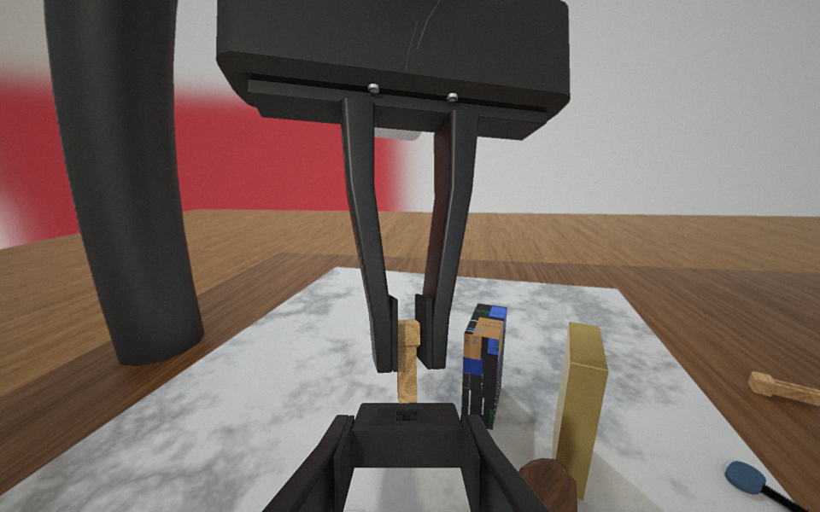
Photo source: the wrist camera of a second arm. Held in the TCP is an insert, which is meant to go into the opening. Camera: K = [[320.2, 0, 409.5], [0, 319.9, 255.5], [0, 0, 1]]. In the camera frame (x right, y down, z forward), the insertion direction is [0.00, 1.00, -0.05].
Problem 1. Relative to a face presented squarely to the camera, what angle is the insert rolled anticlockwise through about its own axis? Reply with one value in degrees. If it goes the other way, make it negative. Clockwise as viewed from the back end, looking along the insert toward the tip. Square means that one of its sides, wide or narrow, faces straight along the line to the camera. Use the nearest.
+6

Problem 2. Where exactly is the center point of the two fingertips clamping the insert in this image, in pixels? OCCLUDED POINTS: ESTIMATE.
(407, 362)

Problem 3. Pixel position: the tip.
(407, 400)

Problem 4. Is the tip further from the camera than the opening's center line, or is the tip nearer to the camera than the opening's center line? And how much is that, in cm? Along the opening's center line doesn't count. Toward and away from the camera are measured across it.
Further, 0.4 cm

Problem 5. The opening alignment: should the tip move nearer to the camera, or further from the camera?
Nearer

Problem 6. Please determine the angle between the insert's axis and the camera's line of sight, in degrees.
72 degrees

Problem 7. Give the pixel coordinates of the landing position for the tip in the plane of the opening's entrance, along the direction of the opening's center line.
(407, 412)

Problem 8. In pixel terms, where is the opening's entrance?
(406, 415)

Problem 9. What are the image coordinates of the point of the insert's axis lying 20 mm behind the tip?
(406, 354)

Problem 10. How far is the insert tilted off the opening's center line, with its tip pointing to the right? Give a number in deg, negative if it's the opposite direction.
+1

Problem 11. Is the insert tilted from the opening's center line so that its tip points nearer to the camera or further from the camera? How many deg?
Nearer, 3 degrees

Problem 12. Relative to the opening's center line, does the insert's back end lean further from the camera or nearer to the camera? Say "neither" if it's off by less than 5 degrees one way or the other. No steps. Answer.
neither

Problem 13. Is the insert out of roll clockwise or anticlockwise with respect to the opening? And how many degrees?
Anticlockwise, 6 degrees

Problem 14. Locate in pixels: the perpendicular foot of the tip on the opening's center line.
(406, 403)

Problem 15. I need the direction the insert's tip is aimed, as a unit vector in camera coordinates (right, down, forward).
[0.02, 0.99, -0.11]

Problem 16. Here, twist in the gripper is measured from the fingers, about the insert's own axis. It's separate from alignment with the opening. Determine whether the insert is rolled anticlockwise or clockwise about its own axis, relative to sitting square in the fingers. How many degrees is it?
Clockwise, 6 degrees

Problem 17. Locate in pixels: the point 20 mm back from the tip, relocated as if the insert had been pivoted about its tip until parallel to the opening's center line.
(407, 355)
